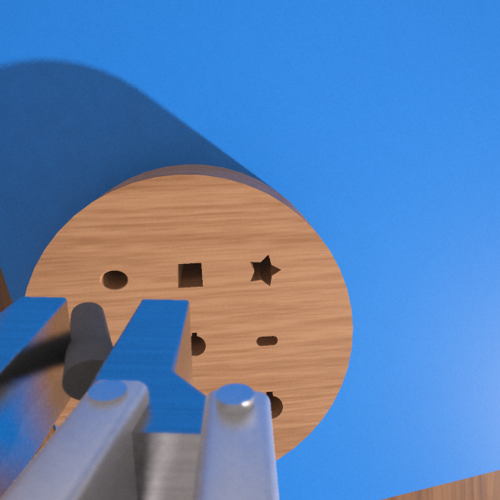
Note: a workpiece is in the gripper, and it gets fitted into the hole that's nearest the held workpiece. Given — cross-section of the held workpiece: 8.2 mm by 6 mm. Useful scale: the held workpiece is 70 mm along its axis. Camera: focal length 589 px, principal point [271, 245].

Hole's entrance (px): [114, 280]
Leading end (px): [87, 313]
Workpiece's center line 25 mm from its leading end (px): [88, 329]
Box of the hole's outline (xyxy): [100, 270, 127, 289]
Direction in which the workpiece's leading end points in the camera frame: [-0.30, -0.03, 0.95]
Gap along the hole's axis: 37.6 mm
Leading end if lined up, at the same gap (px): [88, 319]
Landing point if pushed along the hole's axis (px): [113, 275]
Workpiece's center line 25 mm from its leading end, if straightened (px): [62, 351]

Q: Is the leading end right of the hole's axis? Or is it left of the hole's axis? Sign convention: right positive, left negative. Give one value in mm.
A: -0.1

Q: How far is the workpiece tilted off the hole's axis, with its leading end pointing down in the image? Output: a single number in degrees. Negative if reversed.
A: 10

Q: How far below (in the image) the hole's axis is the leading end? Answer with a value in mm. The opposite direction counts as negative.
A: -1.7

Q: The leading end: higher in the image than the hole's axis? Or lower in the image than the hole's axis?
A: Higher

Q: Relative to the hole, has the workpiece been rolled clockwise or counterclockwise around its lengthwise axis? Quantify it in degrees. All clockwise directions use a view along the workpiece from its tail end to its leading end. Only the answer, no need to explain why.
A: 2 degrees clockwise

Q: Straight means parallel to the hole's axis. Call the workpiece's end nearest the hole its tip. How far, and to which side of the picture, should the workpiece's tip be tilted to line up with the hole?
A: 13° to the right

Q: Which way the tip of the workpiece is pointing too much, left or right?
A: It points too much to the left.
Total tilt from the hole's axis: 17 degrees
